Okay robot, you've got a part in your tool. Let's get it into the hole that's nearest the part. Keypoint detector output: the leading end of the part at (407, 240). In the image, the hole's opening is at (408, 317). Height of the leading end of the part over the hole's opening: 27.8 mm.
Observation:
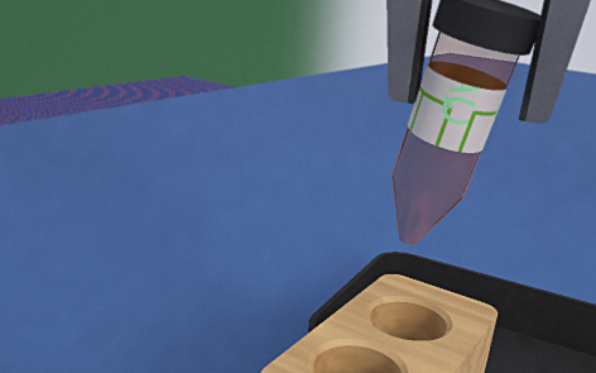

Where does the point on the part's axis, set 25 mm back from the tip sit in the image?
(435, 161)
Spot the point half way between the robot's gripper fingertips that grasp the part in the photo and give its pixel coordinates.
(466, 110)
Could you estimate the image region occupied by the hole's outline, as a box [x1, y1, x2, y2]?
[370, 298, 447, 338]
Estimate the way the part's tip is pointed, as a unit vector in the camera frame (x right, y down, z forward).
[-0.22, 0.84, 0.50]
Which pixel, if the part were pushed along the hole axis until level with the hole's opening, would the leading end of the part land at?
(394, 323)
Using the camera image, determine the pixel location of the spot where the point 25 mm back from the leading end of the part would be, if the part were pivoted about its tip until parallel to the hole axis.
(420, 155)
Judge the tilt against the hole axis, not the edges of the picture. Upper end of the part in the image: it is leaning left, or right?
right
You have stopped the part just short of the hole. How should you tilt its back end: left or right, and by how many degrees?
Left, 10°
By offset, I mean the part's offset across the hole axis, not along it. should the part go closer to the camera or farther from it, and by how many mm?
farther from the camera, 5.5 mm
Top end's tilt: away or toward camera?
toward
